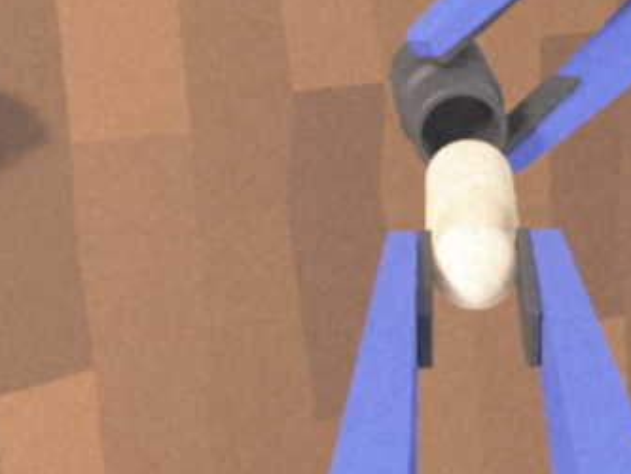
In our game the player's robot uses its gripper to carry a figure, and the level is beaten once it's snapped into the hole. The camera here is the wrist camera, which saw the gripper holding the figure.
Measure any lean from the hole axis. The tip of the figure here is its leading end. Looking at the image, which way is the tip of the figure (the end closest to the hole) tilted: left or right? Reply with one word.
right

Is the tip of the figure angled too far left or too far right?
Too far right

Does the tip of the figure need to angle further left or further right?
Further left

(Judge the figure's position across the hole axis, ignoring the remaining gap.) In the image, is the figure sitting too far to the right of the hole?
No

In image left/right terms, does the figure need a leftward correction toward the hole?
No

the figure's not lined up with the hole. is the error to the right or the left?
to the left

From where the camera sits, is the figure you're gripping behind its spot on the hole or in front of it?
Behind

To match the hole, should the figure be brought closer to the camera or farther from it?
Closer

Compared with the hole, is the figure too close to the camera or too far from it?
Too far
